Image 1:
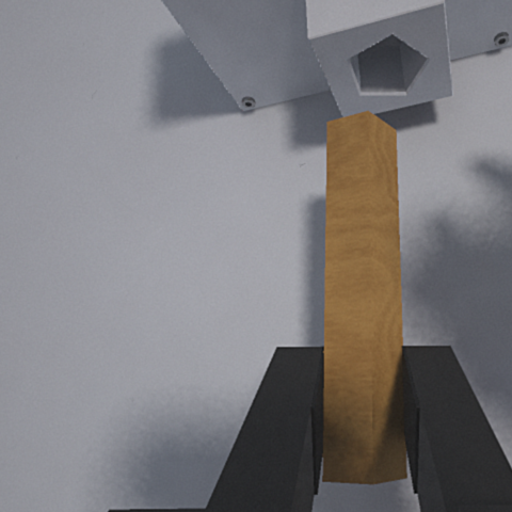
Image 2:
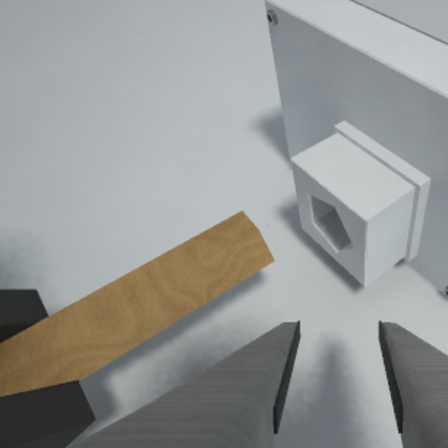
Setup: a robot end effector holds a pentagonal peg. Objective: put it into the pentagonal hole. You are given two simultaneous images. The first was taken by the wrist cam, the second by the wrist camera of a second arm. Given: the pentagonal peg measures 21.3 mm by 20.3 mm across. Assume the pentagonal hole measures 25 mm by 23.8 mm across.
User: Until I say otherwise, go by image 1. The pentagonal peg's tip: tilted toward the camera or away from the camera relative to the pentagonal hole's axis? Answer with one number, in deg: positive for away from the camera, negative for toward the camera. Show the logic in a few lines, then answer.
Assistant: Tip at (359, 132)
50 mm back along its center line: (361, 290)
If it were straight, that would be at (373, 286)
The difference has a component of 4.3 px away from the camera
At about 1.2 px/mm, that's 4.3 / 1.2 = 3.6 mm
Its tail end leans asin(3.6 / 50) = 4° that way, so its tip points toward the camera
Answer: -4
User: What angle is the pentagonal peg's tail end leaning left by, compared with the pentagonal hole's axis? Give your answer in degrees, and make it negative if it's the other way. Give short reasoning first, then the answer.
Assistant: Tip at (359, 132)
50 mm back along its center line: (361, 290)
If it were straight, that would be at (373, 286)
The difference has a component of 13.5 px left
At about 3.64 px/mm, that's 13.5 / 3.64 = 3.7 mm
Its tail end leans asin(3.7 / 50) = 4° that way, so its tip points right
Answer: 4
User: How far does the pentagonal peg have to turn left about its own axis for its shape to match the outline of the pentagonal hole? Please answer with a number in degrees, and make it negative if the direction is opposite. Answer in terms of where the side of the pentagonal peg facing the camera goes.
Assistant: 8
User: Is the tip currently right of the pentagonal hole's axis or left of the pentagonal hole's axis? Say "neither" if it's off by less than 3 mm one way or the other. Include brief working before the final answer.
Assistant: Tip at (359, 132), pentagonal hole at (387, 70)
Gap along the axis ≈ 23.4 mm
Pushed straight in, it lands at (354, 72)
Its miss has a component of 33.1 px left
Scale that way ≈ 3.1 px/mm
Offset = 33.1 / 3.1 = 10.7 mm
Answer: Left
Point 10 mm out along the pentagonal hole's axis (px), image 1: (390, 95)
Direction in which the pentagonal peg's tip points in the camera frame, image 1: [-0.01, -0.97, 0.26]
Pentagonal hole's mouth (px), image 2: (328, 225)
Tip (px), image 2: (258, 238)
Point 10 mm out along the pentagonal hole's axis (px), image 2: (307, 239)
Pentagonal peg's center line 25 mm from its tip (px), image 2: (192, 276)
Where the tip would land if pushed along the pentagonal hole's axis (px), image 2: (310, 205)
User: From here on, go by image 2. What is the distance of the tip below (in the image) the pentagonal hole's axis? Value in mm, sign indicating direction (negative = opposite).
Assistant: -9.8
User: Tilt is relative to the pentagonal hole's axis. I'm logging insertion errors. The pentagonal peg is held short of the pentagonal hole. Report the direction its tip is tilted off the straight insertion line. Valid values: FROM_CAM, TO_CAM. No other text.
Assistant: TO_CAM
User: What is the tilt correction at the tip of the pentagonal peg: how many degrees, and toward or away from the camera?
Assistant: 6° away from the camera
